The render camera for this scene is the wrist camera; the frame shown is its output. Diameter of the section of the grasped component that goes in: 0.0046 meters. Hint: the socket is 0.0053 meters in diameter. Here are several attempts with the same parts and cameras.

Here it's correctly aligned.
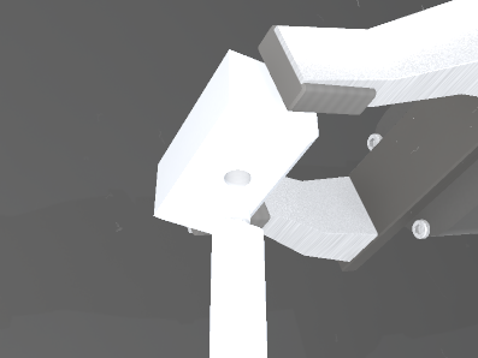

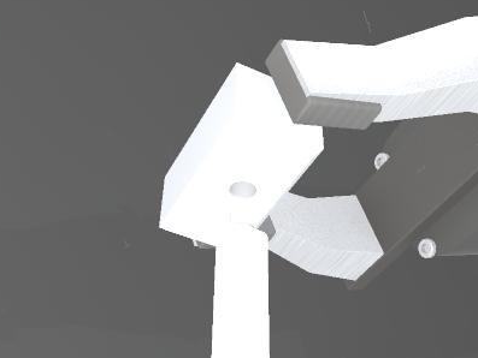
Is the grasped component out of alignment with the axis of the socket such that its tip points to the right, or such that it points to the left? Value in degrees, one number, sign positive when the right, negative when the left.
0
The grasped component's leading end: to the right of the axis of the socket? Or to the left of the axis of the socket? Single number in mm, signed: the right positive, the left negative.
0.0
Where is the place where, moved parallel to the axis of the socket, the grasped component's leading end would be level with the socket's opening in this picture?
[242, 190]

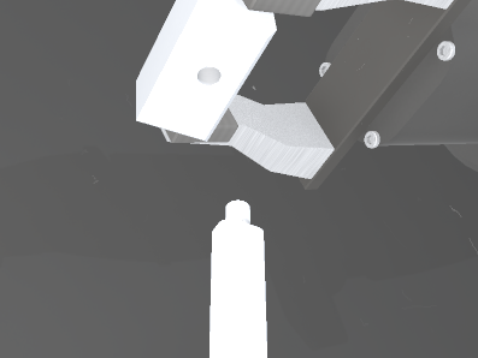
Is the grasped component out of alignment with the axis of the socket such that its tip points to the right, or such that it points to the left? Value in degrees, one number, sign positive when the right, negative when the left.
5
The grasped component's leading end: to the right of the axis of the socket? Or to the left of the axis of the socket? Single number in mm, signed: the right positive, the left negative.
2.9
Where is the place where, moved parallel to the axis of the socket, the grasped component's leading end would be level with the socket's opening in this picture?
[221, 72]

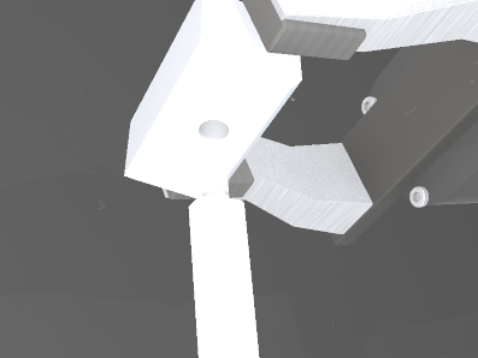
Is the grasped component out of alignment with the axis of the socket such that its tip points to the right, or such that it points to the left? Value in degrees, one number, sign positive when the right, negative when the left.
-5
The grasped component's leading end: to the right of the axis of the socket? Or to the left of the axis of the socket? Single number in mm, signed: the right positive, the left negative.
0.2
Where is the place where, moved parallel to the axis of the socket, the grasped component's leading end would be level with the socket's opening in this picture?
[214, 144]

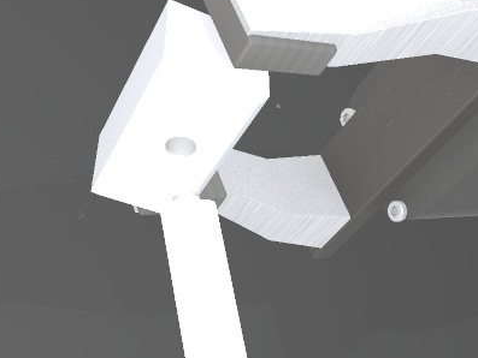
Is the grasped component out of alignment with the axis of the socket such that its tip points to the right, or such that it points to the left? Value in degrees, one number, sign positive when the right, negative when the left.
-12
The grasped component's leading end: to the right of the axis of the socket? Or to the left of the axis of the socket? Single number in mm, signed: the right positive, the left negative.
0.5
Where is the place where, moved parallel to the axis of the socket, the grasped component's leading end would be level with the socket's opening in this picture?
[182, 161]

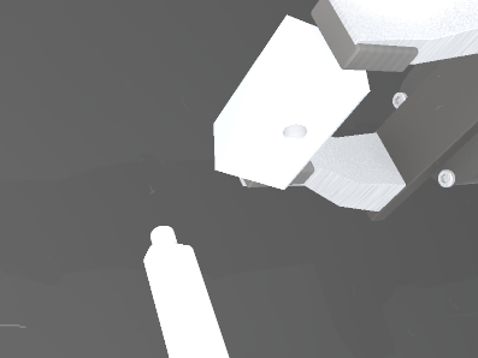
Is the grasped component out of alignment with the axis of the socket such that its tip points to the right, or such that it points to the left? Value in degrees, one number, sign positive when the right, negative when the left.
-14
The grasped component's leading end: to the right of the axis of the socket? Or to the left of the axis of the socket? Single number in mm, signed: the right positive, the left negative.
-28.0
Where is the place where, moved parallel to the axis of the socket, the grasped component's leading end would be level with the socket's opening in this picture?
[164, 132]

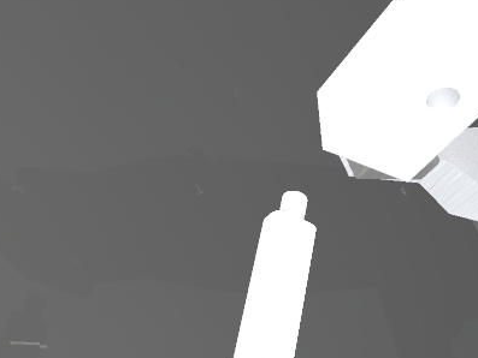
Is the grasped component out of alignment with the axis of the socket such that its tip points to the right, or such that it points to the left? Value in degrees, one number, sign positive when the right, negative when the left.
13
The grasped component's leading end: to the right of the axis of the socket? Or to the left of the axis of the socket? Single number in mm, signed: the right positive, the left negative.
-26.7
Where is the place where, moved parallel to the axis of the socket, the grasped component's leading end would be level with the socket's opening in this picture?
[294, 195]

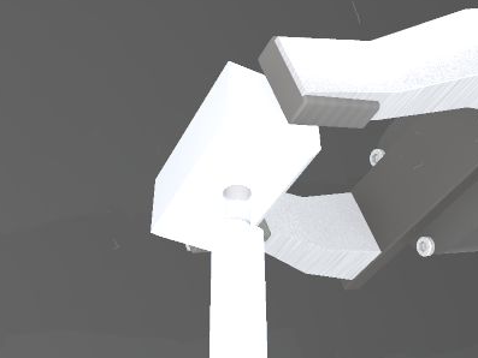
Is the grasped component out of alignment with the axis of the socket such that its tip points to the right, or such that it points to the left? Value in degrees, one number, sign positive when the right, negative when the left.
0
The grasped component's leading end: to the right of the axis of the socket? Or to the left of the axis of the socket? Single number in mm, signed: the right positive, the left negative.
0.1
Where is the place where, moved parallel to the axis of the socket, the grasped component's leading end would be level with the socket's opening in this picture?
[237, 200]
